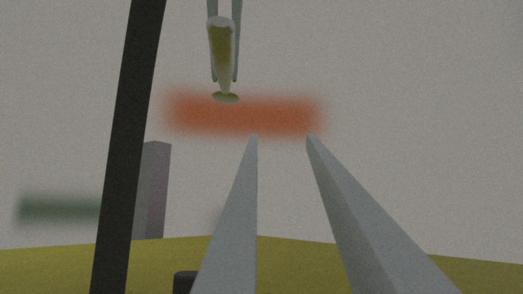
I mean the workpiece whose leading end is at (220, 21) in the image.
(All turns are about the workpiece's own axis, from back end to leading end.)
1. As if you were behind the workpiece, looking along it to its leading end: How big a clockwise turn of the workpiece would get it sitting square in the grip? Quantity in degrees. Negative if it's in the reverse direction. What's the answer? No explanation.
+5.8

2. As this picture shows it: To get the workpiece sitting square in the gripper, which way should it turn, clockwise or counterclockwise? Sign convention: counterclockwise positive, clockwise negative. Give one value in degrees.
+5.8
